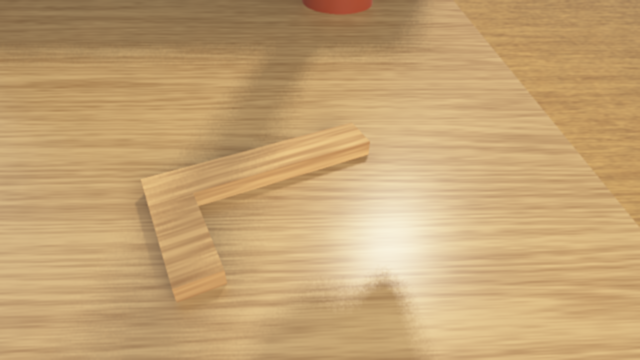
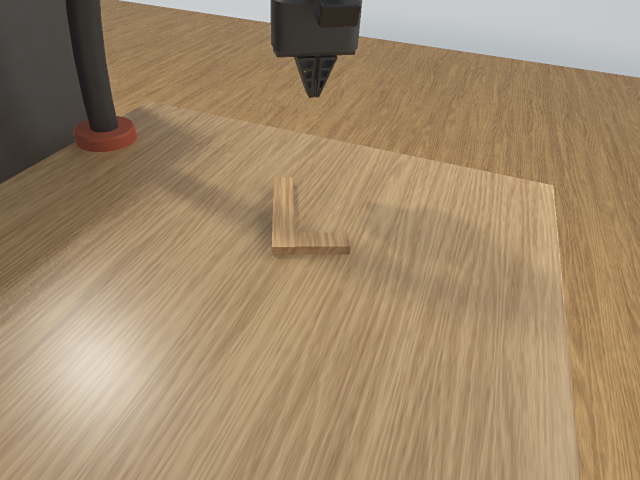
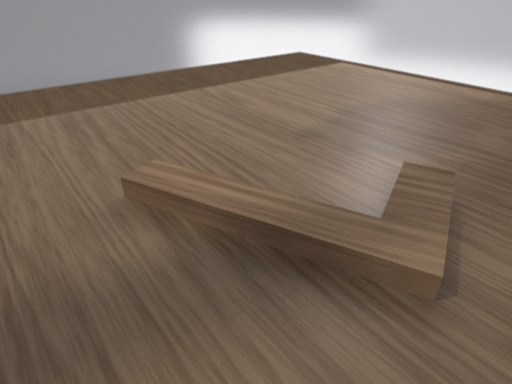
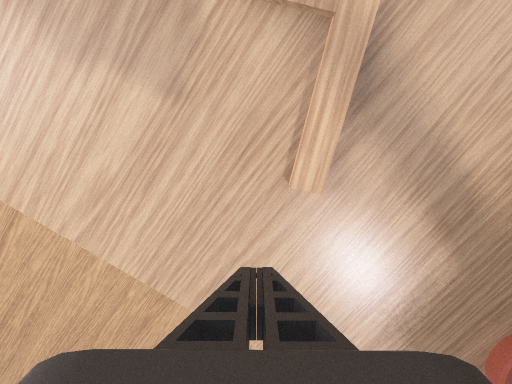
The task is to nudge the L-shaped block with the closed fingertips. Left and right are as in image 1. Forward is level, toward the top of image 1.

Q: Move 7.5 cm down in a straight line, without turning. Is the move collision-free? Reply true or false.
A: true
